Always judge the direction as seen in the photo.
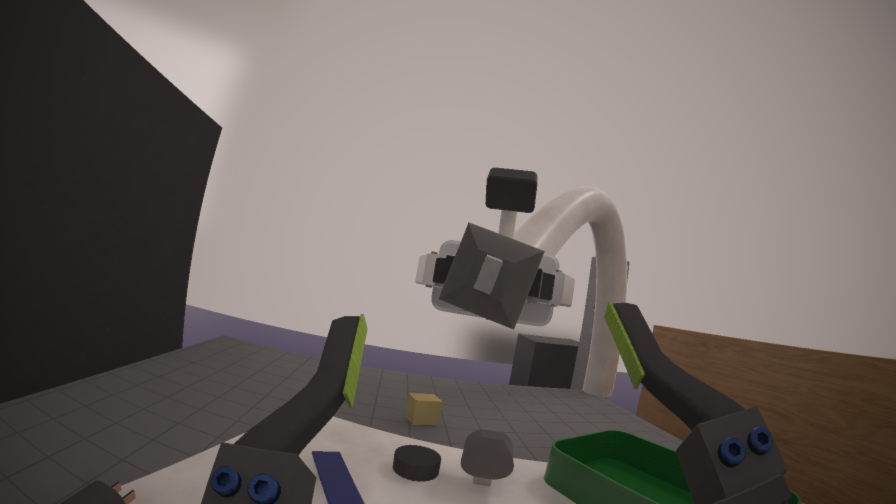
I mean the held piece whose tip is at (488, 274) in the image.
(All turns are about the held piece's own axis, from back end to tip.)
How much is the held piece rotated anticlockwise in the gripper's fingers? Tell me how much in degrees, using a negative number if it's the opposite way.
-13
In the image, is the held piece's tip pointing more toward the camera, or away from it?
toward
